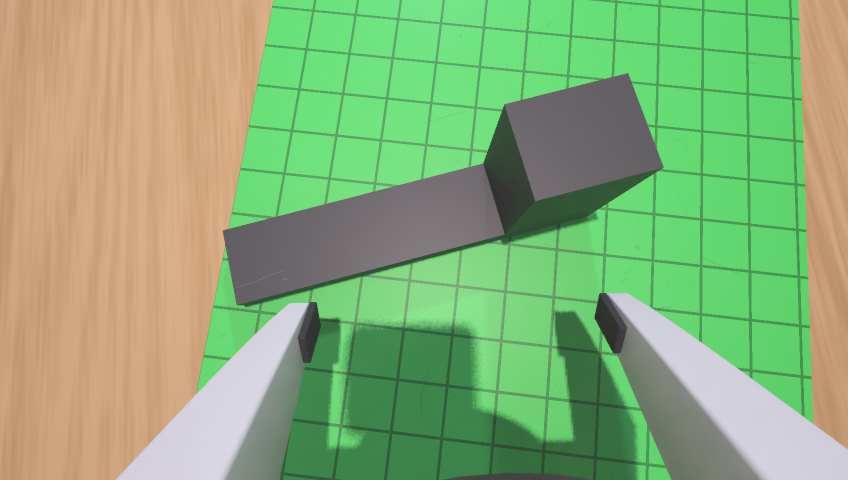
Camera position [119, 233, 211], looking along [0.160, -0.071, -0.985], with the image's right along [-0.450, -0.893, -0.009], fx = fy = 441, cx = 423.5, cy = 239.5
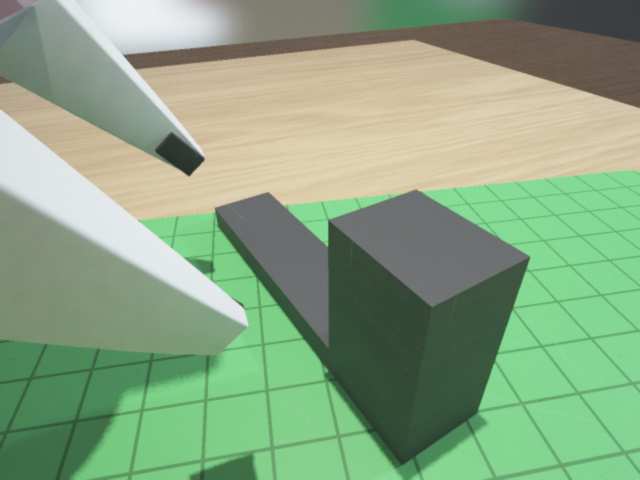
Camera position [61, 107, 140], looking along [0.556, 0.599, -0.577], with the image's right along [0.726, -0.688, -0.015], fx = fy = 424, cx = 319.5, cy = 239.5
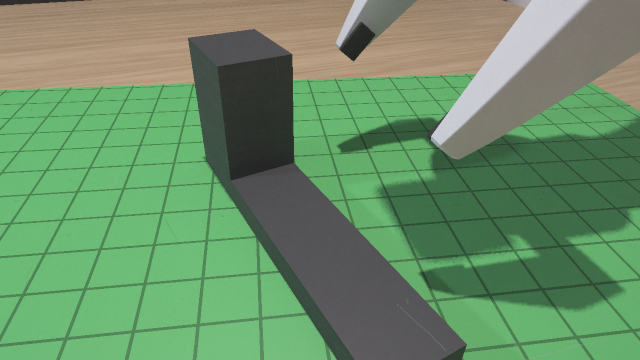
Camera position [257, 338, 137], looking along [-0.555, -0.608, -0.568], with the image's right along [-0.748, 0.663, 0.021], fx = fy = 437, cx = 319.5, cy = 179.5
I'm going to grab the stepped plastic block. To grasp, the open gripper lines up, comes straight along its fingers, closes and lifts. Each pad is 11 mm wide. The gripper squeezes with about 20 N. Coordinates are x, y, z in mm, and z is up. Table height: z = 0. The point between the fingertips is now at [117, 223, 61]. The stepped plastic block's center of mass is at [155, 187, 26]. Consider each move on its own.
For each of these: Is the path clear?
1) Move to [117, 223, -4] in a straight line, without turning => No.
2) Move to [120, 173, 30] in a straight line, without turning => Yes.
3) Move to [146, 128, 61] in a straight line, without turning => No.
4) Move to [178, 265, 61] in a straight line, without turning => Yes.
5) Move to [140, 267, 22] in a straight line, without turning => Yes.
